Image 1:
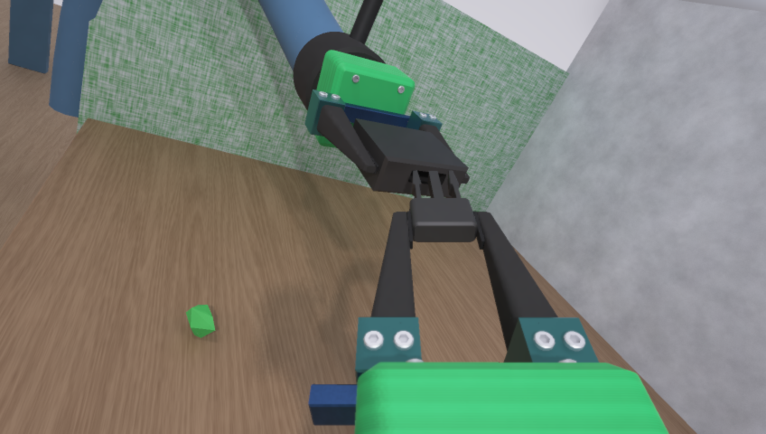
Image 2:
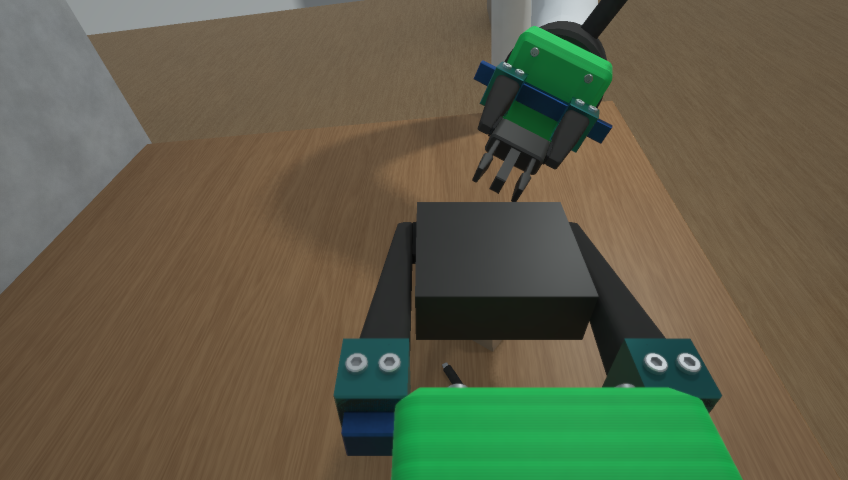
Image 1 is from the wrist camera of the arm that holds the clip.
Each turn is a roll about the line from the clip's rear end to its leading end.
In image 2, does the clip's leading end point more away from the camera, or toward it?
Toward
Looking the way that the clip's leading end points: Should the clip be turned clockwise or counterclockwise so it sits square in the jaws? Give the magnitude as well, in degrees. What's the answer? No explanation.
0°
